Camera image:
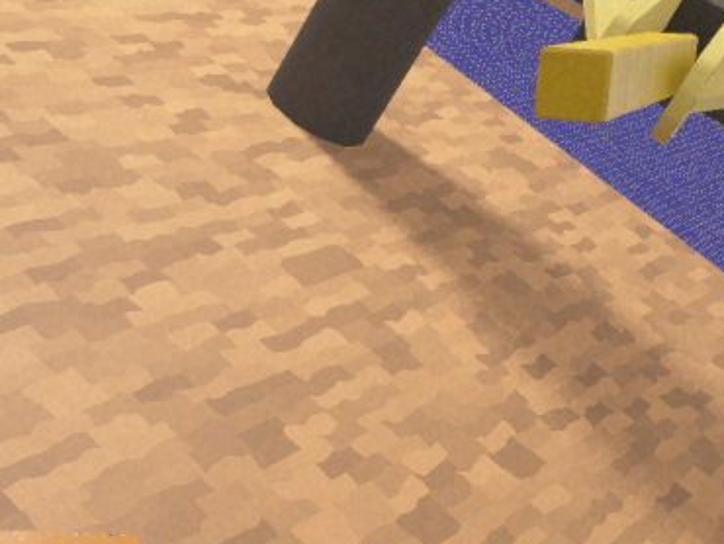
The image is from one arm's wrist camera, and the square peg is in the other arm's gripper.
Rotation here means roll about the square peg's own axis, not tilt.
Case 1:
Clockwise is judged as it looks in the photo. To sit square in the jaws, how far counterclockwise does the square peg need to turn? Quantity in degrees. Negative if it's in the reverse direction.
-24.7
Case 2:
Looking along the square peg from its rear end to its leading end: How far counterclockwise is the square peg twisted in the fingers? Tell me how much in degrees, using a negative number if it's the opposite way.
-24.7
